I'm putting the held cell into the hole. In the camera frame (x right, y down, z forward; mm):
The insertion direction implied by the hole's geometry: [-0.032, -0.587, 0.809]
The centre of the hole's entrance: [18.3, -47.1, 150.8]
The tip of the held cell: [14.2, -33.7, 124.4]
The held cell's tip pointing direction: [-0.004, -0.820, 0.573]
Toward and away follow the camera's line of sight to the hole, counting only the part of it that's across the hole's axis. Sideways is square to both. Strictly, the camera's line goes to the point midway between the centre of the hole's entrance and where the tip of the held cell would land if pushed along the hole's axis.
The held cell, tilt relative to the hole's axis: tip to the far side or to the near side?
Near side
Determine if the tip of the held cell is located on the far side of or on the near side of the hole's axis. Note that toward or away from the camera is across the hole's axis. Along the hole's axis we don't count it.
Near side
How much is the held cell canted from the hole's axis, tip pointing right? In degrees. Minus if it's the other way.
8.7
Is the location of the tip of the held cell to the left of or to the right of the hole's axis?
Left
